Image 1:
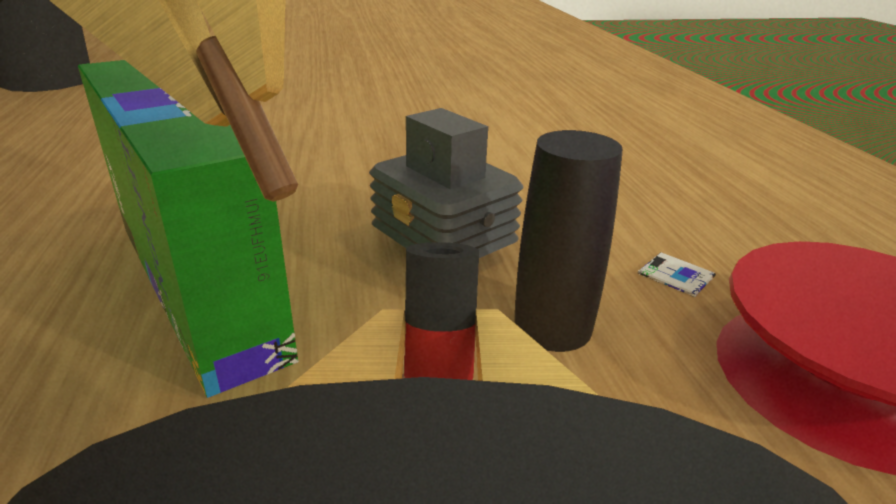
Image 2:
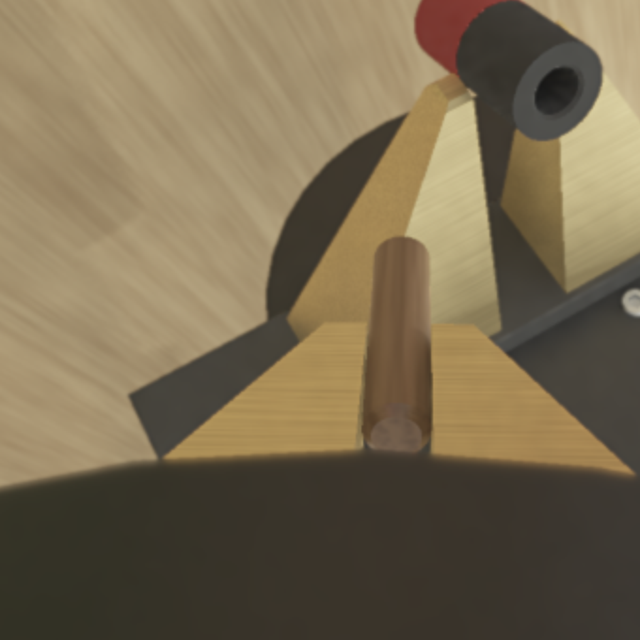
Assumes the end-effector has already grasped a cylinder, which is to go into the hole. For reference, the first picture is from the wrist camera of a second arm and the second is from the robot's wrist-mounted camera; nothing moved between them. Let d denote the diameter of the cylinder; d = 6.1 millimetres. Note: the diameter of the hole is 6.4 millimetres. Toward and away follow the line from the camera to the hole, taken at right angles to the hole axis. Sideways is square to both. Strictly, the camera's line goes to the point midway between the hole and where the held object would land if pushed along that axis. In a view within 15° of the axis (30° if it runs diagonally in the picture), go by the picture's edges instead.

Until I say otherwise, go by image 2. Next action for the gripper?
Tilt the cylinder's tail end 19° up in the image and 24° away from the camera, pivoting on its tip. Shift the cylinder 26 mm up in the image and 10 mm away from the camera. Then push it straight in.
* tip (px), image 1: (283, 195)
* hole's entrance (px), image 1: (442, 249)
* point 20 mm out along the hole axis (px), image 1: (446, 135)
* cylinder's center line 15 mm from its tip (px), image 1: (246, 116)
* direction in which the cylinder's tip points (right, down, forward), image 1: [0.43, 0.90, -0.01]
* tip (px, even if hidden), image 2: (402, 255)
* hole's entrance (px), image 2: (558, 92)
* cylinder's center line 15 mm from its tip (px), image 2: (399, 339)
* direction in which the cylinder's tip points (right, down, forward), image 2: [0.01, -0.52, 0.85]
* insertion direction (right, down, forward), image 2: [-0.48, -0.52, 0.71]
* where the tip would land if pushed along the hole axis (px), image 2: (364, 213)
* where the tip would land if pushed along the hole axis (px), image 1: (285, 247)

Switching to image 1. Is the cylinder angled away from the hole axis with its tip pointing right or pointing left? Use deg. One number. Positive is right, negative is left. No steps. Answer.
25

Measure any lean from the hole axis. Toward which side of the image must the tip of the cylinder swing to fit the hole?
Left
